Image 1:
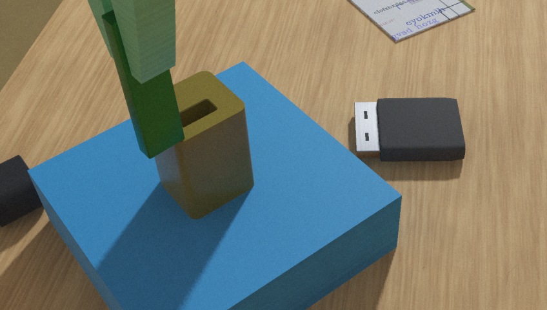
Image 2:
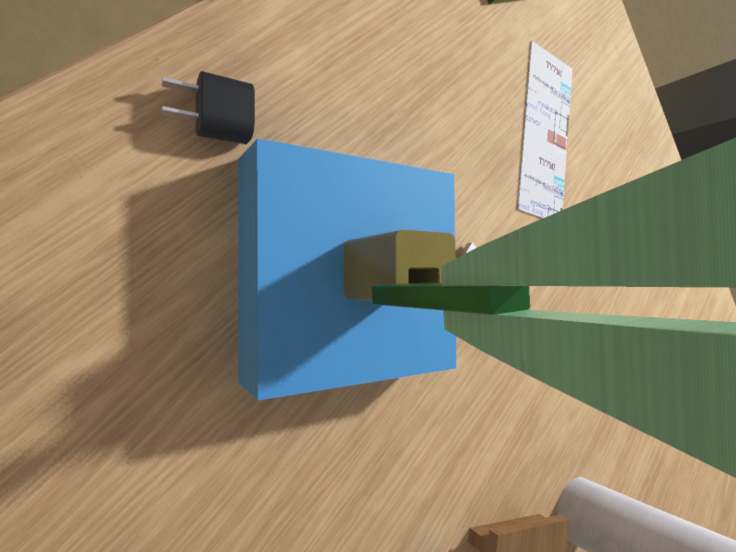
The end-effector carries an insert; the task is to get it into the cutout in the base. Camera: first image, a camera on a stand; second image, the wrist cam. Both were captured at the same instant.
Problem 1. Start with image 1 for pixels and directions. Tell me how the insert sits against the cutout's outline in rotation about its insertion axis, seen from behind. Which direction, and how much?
Counterclockwise, 3 degrees
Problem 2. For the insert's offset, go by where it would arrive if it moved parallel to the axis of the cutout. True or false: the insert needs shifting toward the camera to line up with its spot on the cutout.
False
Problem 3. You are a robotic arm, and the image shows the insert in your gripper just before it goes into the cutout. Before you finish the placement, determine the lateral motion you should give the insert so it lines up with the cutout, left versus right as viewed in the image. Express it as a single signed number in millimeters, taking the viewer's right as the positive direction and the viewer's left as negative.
+13.7 mm
